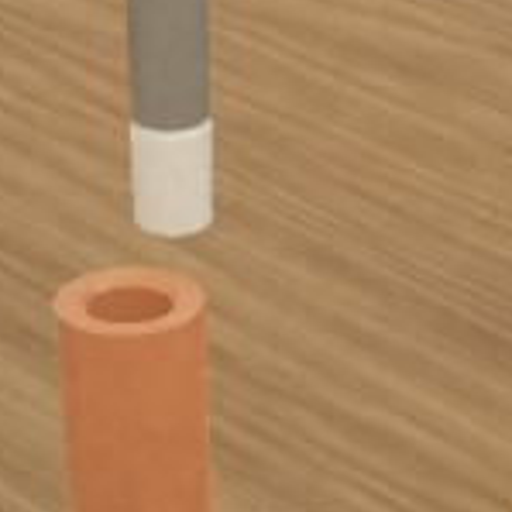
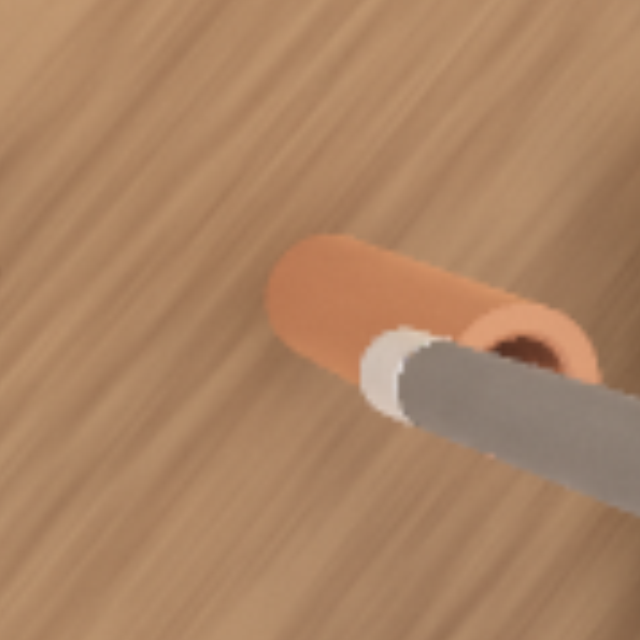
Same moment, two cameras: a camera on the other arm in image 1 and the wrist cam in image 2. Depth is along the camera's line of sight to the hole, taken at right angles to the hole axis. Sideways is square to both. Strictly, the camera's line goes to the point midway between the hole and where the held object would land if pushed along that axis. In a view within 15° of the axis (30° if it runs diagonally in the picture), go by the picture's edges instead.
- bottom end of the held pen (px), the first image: [173, 224]
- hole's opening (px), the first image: [129, 300]
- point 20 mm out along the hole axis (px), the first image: [119, 122]
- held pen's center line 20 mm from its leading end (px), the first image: [168, 53]
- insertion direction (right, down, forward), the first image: [-0.05, 0.88, 0.48]
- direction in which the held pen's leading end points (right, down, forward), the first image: [-0.08, 0.86, 0.51]
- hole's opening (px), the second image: [522, 383]
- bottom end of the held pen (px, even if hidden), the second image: [399, 371]
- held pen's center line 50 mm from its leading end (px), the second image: [584, 436]
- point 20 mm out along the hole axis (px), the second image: [586, 412]
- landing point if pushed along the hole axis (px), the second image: [392, 368]
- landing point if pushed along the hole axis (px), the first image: [174, 247]

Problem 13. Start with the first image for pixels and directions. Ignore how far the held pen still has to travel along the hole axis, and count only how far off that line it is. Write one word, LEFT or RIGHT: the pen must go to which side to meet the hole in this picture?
LEFT

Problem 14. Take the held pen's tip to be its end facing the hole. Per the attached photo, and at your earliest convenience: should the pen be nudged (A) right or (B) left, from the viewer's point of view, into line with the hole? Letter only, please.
B

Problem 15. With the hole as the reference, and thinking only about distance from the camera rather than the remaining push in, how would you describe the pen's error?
Further from the camera than the target

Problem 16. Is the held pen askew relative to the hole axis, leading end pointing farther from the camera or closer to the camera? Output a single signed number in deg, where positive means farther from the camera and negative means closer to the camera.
2

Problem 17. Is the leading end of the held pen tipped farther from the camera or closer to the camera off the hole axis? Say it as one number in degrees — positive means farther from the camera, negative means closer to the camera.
2

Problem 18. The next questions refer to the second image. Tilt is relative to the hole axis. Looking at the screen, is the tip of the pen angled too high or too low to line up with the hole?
Too low

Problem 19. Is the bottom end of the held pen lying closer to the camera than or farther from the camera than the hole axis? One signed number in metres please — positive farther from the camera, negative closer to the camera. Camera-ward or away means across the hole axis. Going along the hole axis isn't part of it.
-0.0121

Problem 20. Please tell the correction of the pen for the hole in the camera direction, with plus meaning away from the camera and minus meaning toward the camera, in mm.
+12.1 mm
